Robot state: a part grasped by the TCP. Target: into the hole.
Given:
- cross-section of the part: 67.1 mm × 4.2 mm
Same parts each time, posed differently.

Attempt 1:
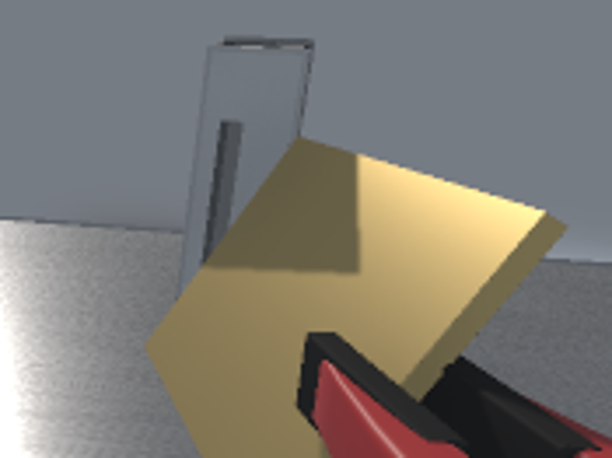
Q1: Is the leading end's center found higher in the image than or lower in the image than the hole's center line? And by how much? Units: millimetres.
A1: 2 mm higher

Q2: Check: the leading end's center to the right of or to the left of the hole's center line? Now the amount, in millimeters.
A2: 3 mm right

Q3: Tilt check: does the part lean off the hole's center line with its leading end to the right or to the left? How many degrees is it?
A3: 19° left

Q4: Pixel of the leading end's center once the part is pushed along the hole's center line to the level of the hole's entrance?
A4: (226, 241)

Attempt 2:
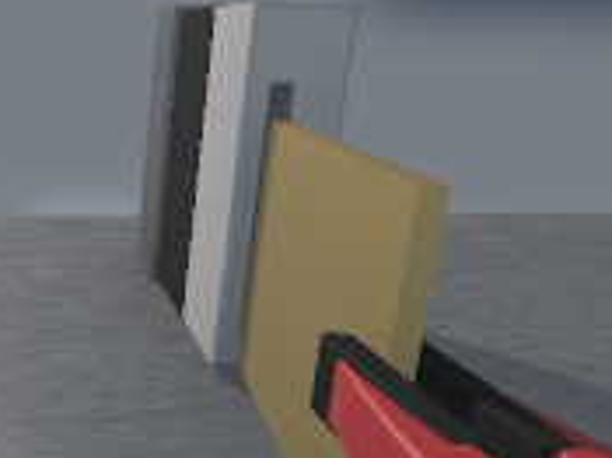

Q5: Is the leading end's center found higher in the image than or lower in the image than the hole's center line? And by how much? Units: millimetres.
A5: 8 mm lower

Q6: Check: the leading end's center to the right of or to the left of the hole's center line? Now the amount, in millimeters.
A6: 1 mm left

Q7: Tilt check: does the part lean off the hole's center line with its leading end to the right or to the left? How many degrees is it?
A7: 4° right

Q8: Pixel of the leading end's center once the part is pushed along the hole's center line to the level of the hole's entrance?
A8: (259, 246)

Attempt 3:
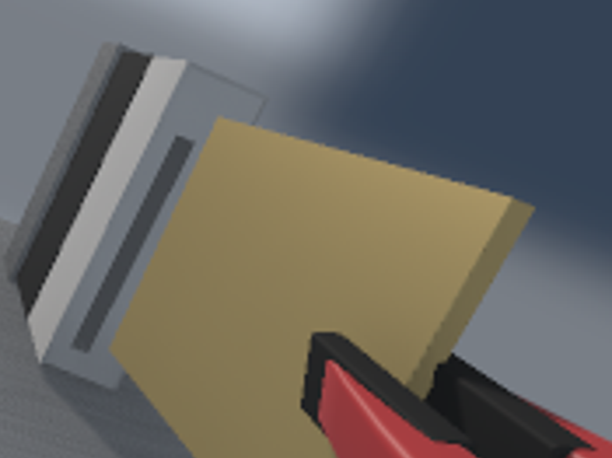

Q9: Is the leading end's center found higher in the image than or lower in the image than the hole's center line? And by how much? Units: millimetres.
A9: 8 mm higher

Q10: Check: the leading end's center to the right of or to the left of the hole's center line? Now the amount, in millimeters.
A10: 5 mm right

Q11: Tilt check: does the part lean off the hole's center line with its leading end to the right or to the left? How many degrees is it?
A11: 7° left

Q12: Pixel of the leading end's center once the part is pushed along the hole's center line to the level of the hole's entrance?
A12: (150, 222)

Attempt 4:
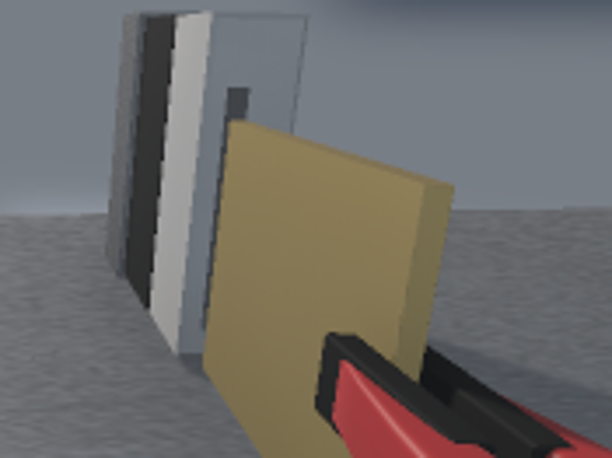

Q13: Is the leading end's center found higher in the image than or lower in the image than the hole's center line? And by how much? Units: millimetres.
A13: 7 mm lower

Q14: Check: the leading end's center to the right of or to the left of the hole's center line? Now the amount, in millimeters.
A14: 3 mm left

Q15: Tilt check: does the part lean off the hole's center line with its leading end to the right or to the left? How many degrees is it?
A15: 0°

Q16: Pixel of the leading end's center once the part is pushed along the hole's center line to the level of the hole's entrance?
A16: (210, 236)

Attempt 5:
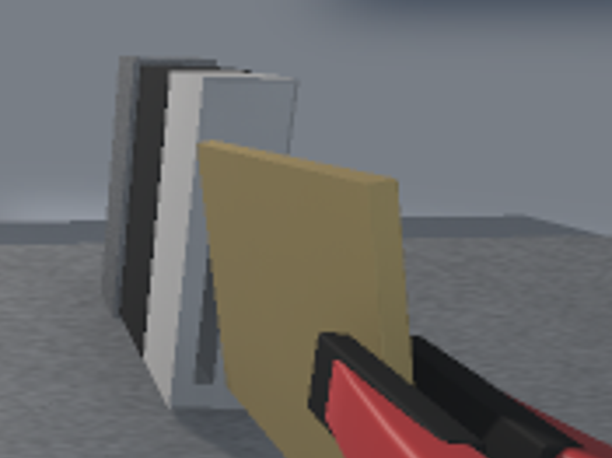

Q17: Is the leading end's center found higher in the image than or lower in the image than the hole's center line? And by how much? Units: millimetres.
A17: 5 mm higher

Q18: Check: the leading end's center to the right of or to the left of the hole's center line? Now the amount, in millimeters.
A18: 3 mm left

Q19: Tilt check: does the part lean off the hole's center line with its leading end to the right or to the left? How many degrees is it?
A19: 0°

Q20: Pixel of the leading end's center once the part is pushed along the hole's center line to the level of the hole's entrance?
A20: (207, 254)

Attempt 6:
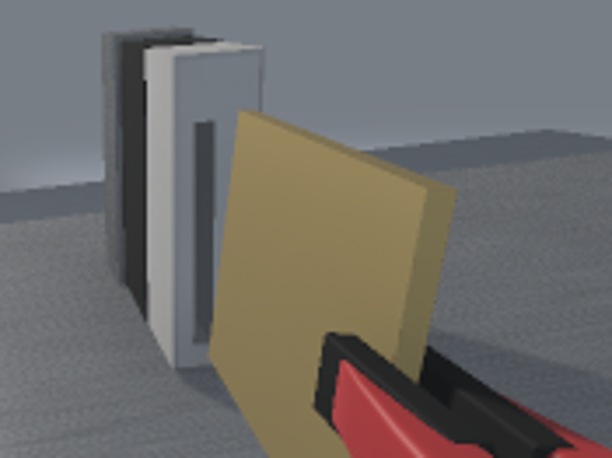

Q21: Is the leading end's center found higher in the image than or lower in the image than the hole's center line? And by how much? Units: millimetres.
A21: 7 mm higher

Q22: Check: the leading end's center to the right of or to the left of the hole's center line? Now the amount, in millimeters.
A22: 1 mm left

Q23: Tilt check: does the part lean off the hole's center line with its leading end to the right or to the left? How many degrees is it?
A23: 1° right

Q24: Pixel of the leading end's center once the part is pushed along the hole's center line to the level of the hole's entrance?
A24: (203, 213)

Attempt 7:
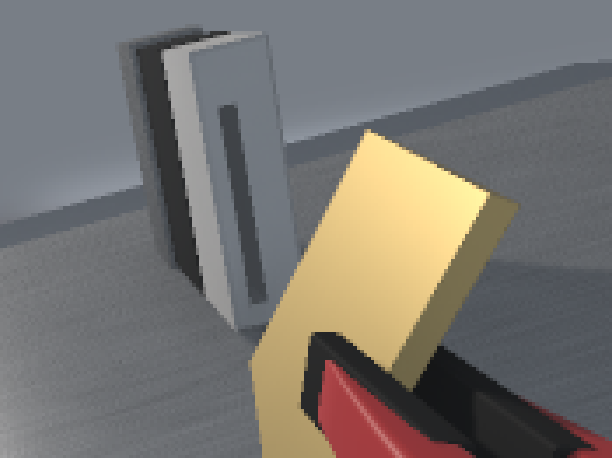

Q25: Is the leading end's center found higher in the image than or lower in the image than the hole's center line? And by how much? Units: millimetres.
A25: 0 mm

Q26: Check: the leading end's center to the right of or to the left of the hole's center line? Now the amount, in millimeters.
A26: 0 mm

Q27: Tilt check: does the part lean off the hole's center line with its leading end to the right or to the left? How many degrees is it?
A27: 14° right

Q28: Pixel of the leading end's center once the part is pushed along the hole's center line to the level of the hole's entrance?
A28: (242, 208)

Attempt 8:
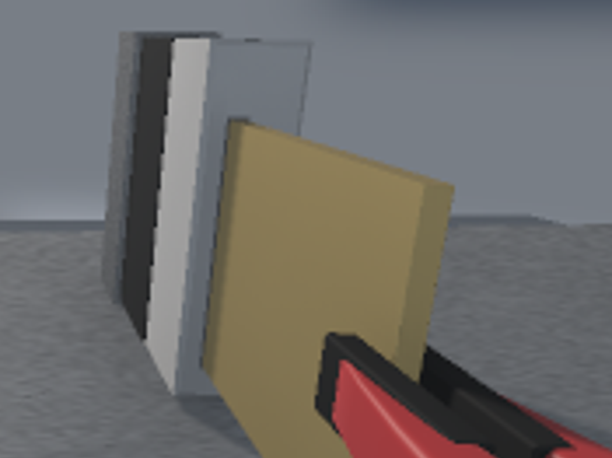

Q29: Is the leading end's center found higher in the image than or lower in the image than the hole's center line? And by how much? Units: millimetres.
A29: 0 mm

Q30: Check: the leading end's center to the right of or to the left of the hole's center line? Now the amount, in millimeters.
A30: 0 mm

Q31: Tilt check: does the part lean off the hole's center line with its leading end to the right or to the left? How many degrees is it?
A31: 0°

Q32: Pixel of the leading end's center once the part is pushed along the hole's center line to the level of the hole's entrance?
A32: (223, 248)
